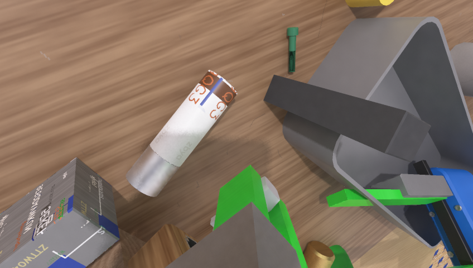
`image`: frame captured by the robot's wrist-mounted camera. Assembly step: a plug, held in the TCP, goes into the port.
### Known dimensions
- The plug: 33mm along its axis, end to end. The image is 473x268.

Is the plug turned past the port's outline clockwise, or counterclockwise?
clockwise
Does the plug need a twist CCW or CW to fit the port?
It needs a 25° twist CCW.
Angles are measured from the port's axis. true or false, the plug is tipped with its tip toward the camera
false
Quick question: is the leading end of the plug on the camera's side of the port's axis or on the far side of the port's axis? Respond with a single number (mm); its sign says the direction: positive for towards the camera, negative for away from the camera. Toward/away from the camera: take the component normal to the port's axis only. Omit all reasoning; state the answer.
4
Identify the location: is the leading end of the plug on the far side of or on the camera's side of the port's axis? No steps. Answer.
camera's side
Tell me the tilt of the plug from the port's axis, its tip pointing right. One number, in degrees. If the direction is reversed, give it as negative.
-8
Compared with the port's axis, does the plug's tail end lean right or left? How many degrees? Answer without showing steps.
8 degrees right
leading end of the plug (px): (217, 229)
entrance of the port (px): (195, 248)
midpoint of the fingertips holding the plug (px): (252, 196)
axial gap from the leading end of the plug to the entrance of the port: 15 mm
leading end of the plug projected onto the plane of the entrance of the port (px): (195, 252)
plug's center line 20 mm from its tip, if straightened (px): (246, 199)
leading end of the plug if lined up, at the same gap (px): (217, 225)
